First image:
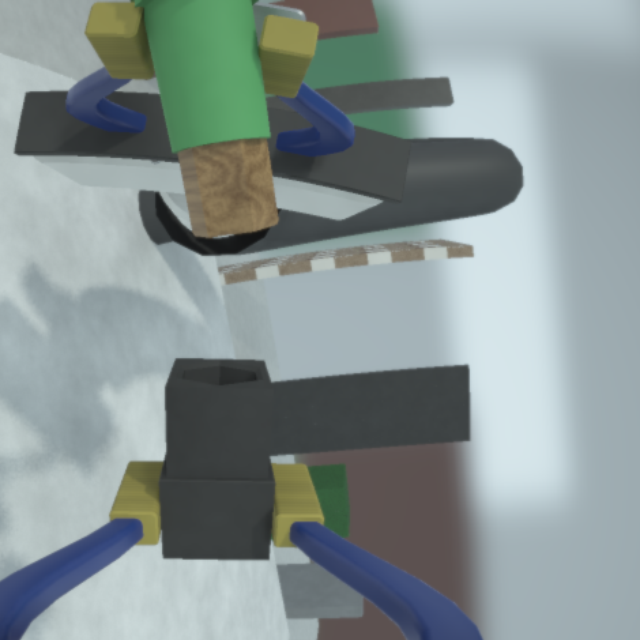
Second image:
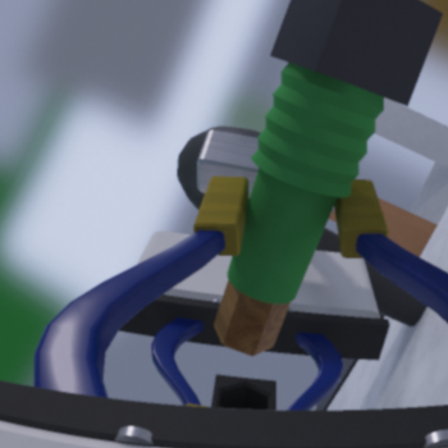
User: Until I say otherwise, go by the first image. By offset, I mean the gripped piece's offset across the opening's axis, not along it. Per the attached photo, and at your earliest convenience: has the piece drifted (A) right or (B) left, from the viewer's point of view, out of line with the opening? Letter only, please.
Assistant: A

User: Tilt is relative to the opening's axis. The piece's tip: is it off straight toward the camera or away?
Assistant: Away, by 7°.

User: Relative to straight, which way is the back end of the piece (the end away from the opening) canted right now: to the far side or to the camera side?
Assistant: Camera side

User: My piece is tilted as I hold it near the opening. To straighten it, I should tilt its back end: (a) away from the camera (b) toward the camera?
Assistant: a

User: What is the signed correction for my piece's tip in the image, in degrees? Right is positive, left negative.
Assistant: -11°

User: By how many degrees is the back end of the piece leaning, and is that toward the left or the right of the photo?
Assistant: 11°, toward the left.

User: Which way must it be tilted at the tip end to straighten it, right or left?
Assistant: left

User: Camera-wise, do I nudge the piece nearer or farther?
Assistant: nearer
